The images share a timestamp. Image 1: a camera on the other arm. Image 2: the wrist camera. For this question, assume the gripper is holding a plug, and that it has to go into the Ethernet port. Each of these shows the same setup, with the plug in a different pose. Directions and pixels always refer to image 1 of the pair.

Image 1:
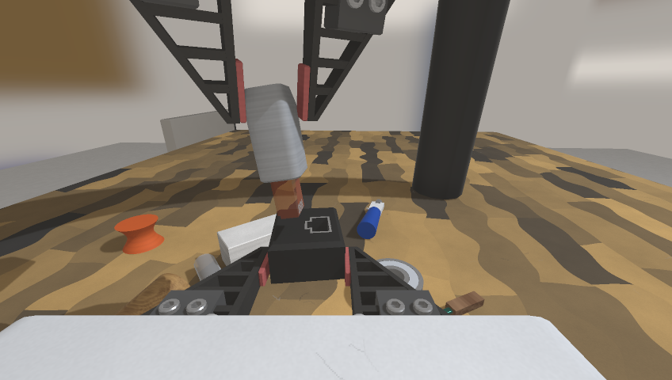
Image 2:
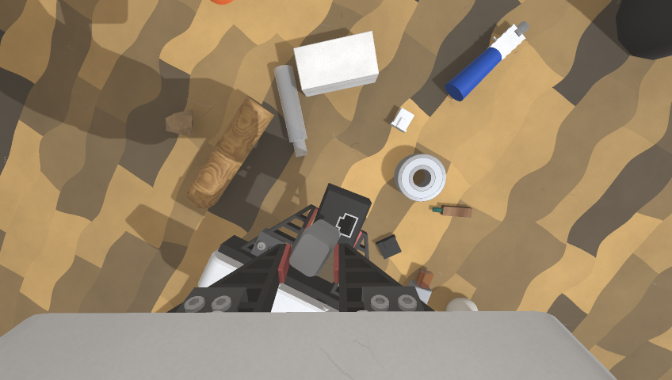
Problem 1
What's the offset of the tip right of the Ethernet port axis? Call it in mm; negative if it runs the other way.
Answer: -11

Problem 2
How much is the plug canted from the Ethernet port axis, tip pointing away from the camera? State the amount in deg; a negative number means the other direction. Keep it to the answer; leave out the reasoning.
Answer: -6

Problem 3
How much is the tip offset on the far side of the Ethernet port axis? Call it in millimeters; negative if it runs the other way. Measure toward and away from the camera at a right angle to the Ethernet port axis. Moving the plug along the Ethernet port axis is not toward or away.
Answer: -6

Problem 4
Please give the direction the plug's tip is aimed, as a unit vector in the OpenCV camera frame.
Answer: [0.14, 0.95, 0.29]

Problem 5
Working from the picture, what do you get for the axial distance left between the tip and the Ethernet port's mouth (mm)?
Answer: 9

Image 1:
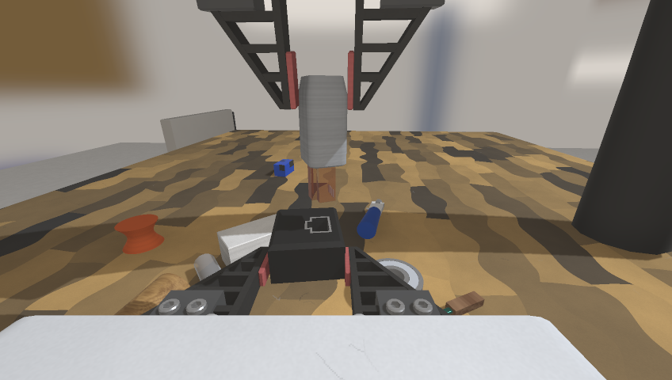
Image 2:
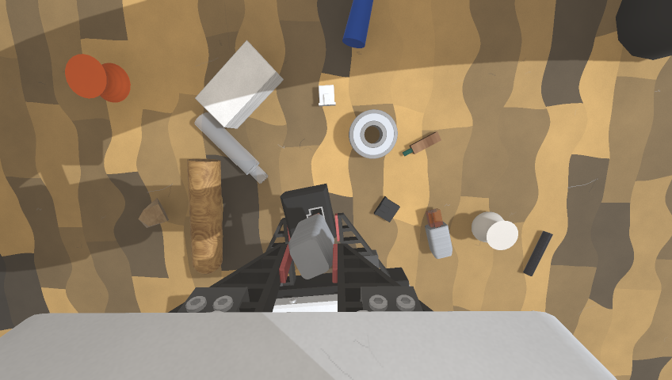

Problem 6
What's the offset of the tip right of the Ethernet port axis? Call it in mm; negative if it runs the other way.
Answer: 1

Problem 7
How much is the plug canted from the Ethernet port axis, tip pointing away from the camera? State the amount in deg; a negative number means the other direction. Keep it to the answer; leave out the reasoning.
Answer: 0

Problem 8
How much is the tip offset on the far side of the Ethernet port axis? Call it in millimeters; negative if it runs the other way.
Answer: 0

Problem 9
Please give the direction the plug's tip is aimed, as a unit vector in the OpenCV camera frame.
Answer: [0.00, 0.93, 0.37]

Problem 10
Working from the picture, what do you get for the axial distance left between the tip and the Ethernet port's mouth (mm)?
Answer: 13

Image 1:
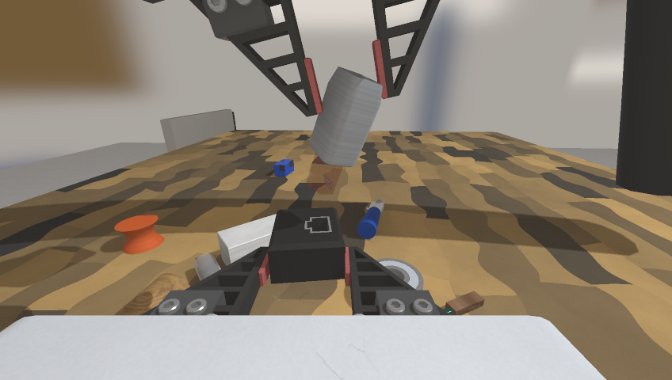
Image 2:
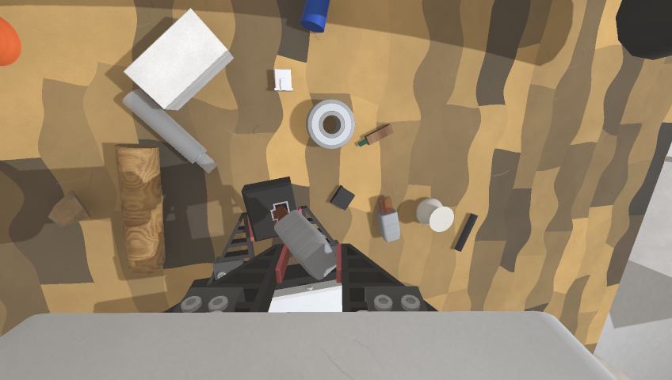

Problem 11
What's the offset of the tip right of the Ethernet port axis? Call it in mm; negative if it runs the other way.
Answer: 0

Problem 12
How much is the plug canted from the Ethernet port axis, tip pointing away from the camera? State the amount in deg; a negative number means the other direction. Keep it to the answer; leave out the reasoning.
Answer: 9

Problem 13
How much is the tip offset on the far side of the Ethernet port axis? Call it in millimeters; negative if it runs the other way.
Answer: 4

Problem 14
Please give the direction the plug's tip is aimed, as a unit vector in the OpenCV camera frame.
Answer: [-0.33, 0.82, 0.47]

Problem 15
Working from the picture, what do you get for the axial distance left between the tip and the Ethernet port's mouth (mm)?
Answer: 16
